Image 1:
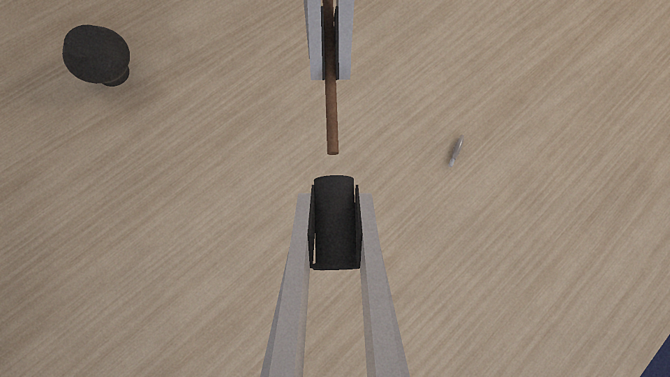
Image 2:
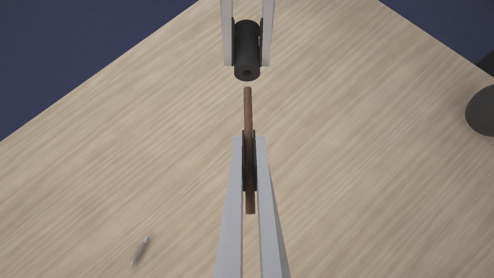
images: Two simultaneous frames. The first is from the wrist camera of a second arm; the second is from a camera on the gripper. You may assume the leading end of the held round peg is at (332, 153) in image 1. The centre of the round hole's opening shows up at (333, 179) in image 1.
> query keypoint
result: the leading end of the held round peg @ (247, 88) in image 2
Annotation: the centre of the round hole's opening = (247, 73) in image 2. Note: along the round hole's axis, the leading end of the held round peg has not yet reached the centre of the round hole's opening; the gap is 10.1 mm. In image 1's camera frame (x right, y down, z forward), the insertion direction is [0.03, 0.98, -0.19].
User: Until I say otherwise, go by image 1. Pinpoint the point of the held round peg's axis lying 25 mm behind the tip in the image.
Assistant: (330, 91)

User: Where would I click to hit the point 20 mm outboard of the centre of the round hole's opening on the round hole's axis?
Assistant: (332, 128)

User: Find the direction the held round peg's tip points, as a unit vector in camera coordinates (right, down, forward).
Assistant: [0.03, 0.98, -0.19]

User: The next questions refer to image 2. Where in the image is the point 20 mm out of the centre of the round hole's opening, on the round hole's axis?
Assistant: (247, 104)

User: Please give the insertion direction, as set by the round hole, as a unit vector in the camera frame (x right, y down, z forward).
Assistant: [-0.02, -0.92, 0.40]

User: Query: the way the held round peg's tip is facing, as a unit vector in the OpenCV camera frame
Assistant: [-0.02, -0.92, 0.40]

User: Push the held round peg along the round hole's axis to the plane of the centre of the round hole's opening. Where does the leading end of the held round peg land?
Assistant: (247, 73)

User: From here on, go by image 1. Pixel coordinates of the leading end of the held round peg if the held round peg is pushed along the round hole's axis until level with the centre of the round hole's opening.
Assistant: (333, 179)
